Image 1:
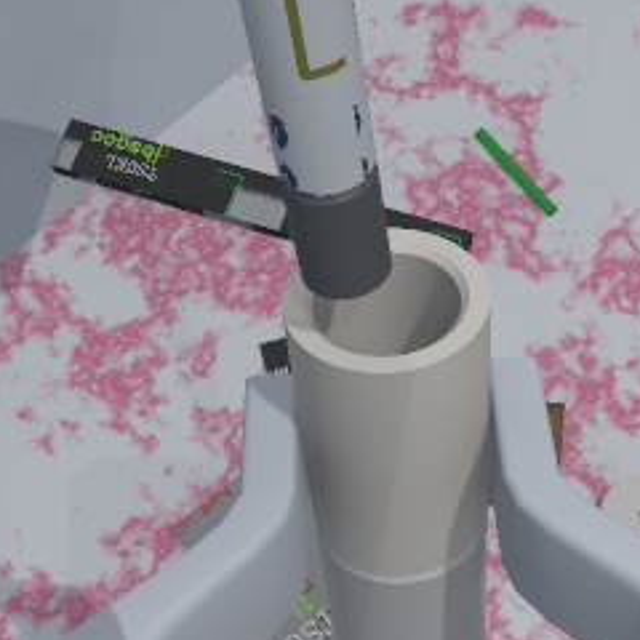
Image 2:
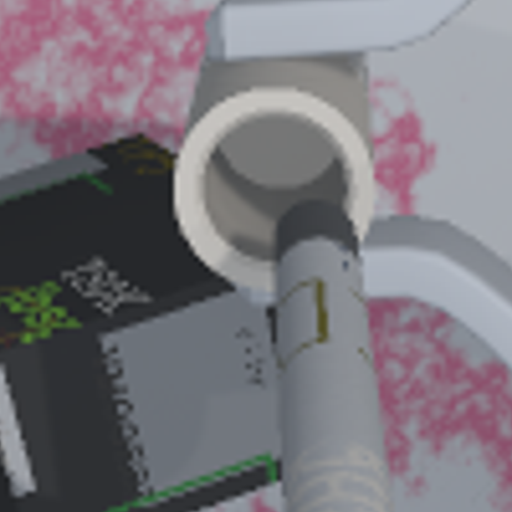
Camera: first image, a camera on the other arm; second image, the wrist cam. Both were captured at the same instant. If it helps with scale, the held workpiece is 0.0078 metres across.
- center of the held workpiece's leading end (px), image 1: [347, 275]
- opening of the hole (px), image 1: [385, 296]
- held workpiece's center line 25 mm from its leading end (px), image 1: [300, 19]
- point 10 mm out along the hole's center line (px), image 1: [379, 210]
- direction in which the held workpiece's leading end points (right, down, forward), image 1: [0.12, 0.64, 0.76]
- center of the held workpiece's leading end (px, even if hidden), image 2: [314, 238]
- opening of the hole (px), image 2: [274, 191]
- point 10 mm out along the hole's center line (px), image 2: [272, 218]
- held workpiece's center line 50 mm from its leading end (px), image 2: [333, 450]
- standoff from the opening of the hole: 0.62 cm
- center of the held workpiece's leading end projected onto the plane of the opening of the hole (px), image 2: [315, 221]
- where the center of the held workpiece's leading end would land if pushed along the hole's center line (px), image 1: [352, 326]
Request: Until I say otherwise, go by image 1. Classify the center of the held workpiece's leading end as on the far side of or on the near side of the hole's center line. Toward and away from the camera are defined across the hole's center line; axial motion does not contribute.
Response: near side
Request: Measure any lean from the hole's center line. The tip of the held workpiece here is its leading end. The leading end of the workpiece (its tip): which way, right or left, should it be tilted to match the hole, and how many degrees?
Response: Left, 4°
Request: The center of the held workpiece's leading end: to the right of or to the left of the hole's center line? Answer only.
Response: left
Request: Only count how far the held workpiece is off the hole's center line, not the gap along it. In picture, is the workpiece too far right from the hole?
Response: No
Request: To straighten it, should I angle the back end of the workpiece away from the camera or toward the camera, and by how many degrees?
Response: Away from the camera, 2 degrees
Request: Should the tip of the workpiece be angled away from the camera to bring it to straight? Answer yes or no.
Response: no
